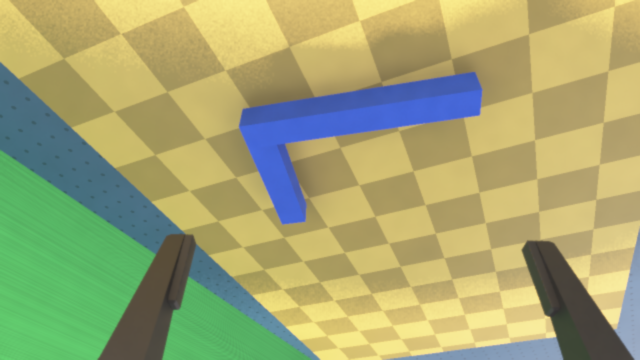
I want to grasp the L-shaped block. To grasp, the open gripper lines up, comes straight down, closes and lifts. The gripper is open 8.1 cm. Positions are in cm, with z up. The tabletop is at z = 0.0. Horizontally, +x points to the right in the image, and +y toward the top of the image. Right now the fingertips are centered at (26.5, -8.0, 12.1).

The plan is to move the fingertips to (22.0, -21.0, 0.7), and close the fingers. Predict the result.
It's held firmly, and lifts cleanly.
